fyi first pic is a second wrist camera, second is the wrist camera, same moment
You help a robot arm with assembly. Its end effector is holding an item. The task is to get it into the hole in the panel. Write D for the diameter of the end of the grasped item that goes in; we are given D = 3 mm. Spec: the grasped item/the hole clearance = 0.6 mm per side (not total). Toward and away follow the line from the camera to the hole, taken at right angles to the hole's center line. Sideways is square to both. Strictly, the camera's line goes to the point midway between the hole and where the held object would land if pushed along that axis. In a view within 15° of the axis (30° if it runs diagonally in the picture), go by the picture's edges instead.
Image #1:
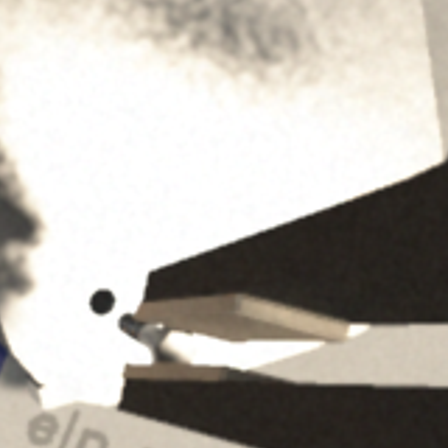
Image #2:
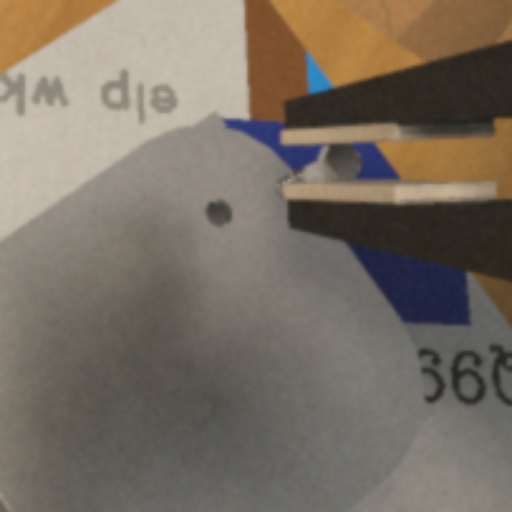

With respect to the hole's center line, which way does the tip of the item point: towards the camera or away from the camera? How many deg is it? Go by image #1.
0 degrees
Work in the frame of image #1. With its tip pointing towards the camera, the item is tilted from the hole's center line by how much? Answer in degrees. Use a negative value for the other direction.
0
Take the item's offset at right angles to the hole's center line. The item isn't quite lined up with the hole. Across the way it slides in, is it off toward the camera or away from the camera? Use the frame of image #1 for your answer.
toward
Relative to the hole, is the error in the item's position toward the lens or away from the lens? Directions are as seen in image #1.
Toward the lens
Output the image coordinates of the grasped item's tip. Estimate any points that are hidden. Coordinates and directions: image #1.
(126, 322)
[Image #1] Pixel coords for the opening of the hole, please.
(102, 301)
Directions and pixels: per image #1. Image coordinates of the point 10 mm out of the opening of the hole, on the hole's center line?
(127, 317)
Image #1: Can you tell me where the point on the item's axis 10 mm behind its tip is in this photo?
(156, 340)
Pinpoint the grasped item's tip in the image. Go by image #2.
(284, 188)
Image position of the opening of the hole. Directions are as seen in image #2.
(219, 212)
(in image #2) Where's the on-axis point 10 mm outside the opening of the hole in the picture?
(247, 198)
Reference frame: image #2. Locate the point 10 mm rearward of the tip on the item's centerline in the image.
(320, 172)
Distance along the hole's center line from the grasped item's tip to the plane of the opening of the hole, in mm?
16 mm
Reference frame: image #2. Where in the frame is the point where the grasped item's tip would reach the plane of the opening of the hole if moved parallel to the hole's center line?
(235, 212)
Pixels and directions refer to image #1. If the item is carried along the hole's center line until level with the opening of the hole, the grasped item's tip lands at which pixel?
(85, 296)
